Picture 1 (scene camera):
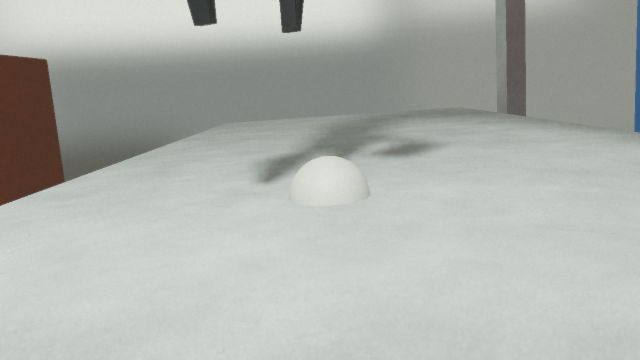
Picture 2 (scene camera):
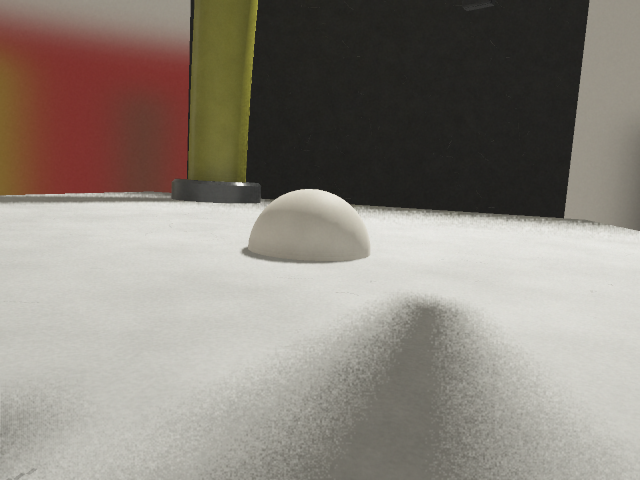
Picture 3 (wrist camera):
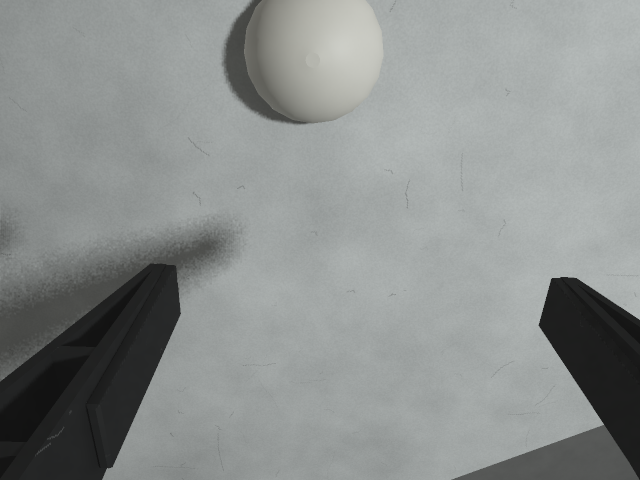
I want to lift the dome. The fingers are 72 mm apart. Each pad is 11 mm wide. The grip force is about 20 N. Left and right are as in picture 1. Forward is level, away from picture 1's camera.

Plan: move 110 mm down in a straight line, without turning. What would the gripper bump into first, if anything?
The table
